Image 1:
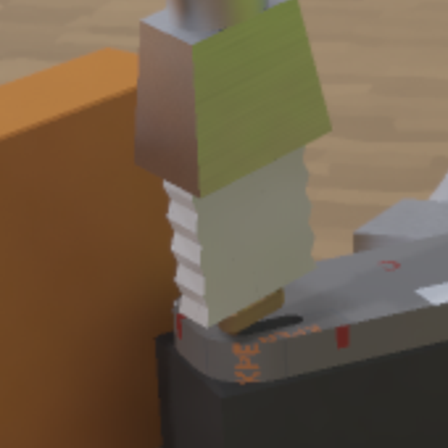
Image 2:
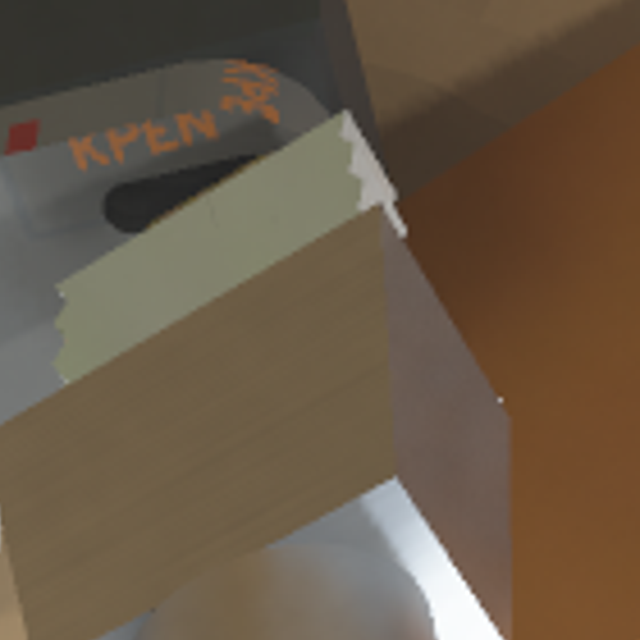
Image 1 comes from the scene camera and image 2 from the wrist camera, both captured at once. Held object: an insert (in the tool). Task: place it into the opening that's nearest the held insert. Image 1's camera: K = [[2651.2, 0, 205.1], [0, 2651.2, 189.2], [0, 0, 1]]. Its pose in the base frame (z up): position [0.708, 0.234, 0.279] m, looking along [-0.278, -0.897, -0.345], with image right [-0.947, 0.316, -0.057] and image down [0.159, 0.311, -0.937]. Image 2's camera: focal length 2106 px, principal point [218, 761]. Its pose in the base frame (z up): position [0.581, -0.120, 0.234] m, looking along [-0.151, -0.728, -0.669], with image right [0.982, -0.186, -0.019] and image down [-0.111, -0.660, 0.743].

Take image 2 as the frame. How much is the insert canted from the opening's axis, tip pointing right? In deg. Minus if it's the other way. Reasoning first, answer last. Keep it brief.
Tip at [220, 211]
50 mm back along its center line: [256, 513]
If it were straight, that would be at [207, 615]
The difference has a component of 43.3 px right
At about 14.51 px/mm, that's 43.3 / 14.51 = 3.0 mm
Its rear end leans asin(3.0 / 50) = 3° that way, so its tip points left
So: -3

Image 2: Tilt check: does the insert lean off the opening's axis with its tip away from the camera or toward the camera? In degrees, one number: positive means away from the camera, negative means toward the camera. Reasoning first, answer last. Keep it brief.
If it were straight, the insert would be seen about 33° from end-on
It's seen about 23° from end-on
Its rear end leans 33 - 23 = 10° toward the camera, so its tip points away from the camera
So: +10

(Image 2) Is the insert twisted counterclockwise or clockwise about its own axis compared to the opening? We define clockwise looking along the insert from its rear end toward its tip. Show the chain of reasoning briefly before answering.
Across its tip, its midline runs from [148, 254] to [294, 166]
Matched to the opening, that would run from [138, 234] to [303, 187]
So it's rolled about 16° counterclockwise
So: counterclockwise

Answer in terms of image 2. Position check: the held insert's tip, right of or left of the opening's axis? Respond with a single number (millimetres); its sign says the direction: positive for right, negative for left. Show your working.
Tip at [220, 211], opening at [191, 194]
Gap along the axis ≈ 2.4 mm
Pushed straight in, it lands at [221, 195]
Its miss has a component of 29.4 px right
Scale that way ≈ 11.5 px/mm
Offset = 29.4 / 11.5 = 2.6 mm
So: +2.6
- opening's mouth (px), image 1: [265, 325]
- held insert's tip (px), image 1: [251, 315]
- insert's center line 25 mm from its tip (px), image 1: [240, 206]
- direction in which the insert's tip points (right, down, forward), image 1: [0.10, 0.86, 0.51]
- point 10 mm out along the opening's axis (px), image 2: [188, 261]
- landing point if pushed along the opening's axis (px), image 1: [252, 326]
